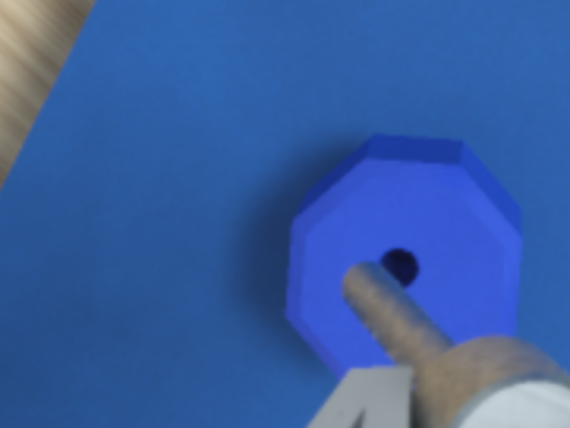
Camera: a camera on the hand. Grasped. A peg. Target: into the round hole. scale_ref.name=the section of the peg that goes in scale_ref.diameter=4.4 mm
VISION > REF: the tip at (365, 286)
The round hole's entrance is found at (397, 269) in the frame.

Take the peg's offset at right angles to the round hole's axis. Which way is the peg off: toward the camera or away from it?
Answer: Toward the camera, 11.1 mm.
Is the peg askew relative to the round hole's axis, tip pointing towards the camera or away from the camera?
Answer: Away
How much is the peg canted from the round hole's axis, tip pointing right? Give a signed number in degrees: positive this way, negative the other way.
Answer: -19
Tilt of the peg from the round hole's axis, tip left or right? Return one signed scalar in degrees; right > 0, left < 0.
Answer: -19
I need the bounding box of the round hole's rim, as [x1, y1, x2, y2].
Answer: [377, 249, 418, 289]
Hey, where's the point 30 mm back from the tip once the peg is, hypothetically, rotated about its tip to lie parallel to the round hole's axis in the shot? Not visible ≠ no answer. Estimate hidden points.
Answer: (327, 418)
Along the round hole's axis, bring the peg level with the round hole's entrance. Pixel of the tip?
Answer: (398, 169)
